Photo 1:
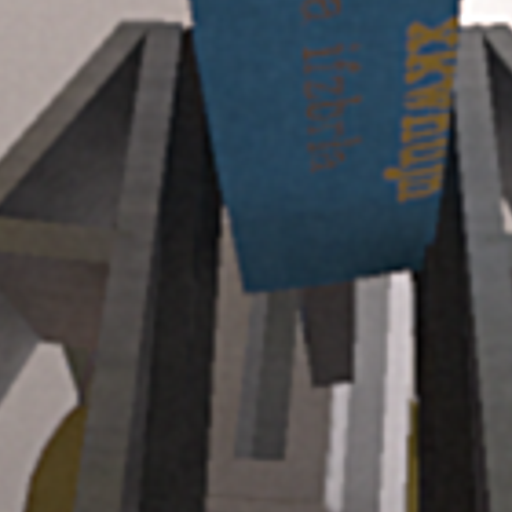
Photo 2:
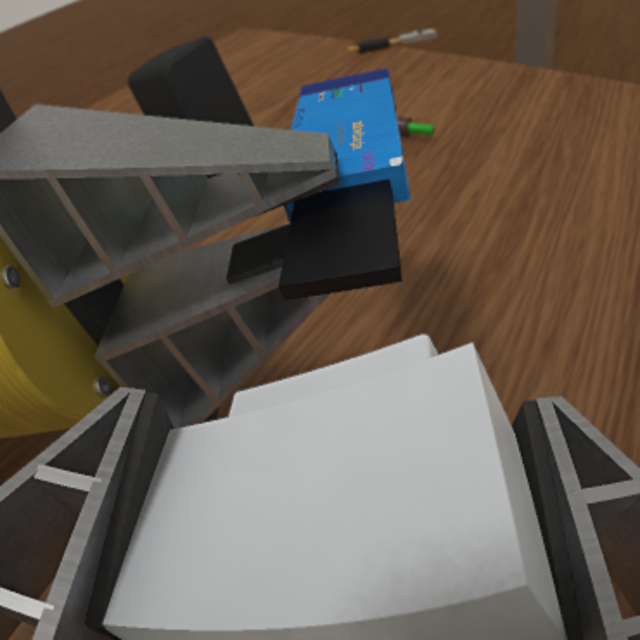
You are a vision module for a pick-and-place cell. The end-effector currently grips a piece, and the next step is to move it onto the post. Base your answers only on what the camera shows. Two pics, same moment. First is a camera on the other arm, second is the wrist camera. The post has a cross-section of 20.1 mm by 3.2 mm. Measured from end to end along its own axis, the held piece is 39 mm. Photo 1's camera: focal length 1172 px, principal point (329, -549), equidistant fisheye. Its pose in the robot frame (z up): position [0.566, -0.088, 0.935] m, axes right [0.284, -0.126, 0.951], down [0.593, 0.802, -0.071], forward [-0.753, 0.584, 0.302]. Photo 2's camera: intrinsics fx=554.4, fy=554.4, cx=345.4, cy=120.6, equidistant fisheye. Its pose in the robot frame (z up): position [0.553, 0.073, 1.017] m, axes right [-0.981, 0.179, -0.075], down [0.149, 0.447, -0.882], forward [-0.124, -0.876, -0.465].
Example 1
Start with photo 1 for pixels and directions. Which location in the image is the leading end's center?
(269, 355)
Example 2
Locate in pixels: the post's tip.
(313, 273)
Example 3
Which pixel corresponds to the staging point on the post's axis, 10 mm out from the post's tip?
(316, 315)
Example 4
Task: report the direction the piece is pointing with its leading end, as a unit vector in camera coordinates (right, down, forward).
[-0.12, -0.87, -0.47]
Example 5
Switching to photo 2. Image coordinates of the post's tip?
(340, 284)
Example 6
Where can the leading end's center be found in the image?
(344, 395)
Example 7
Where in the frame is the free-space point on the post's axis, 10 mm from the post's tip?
(338, 326)
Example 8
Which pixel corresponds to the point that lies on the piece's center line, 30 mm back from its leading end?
(333, 585)
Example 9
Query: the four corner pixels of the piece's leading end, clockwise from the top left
(232, 392), (426, 331), (458, 391), (275, 444)
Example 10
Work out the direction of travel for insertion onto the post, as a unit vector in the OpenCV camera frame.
[0.02, -0.39, 0.92]
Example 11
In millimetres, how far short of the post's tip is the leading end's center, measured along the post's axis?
20 mm
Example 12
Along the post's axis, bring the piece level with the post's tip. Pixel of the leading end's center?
(346, 304)
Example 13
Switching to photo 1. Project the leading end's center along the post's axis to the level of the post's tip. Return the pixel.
(255, 279)
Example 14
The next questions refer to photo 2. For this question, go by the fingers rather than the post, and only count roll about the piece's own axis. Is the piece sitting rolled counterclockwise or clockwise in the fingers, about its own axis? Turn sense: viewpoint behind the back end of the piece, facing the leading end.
counterclockwise
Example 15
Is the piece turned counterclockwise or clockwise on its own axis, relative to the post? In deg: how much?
counterclockwise, 13°
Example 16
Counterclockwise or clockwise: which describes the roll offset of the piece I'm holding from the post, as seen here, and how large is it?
Counterclockwise, 13°.
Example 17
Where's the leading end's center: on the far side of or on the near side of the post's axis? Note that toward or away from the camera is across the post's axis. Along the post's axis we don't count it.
far side
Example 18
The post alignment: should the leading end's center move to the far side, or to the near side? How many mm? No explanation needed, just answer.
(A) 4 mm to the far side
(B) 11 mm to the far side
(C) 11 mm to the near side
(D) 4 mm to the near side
D
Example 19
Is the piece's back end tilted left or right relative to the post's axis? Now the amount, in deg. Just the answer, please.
left, 1°
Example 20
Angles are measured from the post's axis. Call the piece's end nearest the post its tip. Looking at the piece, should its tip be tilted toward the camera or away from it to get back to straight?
toward
